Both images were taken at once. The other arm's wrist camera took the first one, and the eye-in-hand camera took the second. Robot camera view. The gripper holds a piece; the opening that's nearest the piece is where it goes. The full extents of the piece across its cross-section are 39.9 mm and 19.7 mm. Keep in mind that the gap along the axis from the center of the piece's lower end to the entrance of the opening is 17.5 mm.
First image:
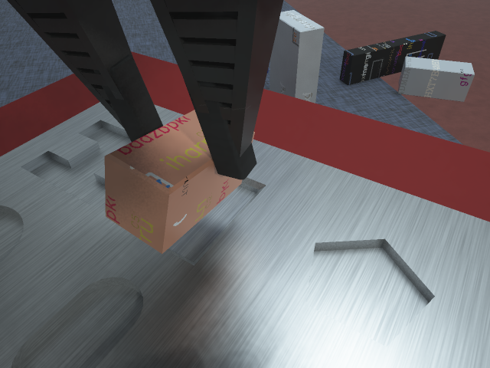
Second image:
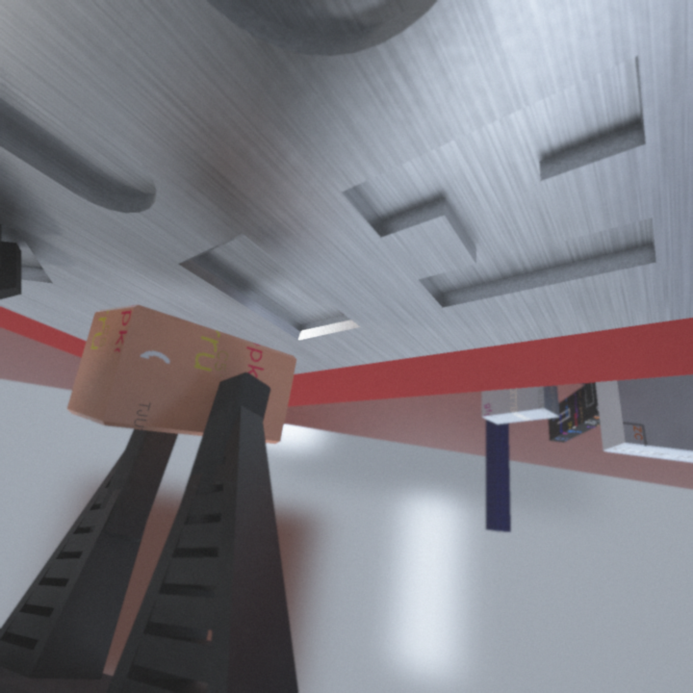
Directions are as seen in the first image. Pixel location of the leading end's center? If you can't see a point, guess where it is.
(180, 200)
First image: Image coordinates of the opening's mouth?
(206, 208)
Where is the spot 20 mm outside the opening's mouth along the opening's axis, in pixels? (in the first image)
(200, 164)
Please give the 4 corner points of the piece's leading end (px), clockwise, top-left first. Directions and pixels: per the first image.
(109, 218), (194, 161), (237, 185), (161, 252)
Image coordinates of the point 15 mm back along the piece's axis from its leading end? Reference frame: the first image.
(185, 160)
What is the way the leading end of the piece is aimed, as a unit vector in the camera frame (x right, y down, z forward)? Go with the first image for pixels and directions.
[-0.21, 0.76, 0.61]
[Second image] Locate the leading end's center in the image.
(205, 334)
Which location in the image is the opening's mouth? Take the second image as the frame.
(276, 297)
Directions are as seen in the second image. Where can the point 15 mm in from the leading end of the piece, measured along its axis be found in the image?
(189, 399)
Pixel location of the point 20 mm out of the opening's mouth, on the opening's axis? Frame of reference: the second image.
(259, 367)
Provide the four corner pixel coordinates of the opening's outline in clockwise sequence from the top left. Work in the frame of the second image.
(188, 266), (243, 241), (351, 325), (298, 336)
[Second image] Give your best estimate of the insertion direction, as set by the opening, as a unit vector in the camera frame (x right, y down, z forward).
[0.14, -0.91, 0.39]
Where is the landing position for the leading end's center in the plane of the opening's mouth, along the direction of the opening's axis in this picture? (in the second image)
(224, 271)
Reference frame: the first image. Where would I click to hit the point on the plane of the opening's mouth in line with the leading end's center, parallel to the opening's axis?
(186, 238)
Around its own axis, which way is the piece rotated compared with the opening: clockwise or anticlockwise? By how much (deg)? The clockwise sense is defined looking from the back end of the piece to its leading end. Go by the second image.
1.7° anticlockwise
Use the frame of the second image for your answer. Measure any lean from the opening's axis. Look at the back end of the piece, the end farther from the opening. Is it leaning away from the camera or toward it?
Away
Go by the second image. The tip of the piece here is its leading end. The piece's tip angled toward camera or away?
toward
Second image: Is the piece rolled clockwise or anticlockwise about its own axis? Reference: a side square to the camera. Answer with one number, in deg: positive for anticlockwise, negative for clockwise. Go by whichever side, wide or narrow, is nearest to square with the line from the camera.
-29.0
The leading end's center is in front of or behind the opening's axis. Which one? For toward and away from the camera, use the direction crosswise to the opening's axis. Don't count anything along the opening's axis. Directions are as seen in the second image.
In front
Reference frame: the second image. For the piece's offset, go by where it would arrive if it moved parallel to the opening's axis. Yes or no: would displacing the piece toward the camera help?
No
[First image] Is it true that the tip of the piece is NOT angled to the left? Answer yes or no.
no
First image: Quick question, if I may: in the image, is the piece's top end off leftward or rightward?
It is off 13.5° rightward.
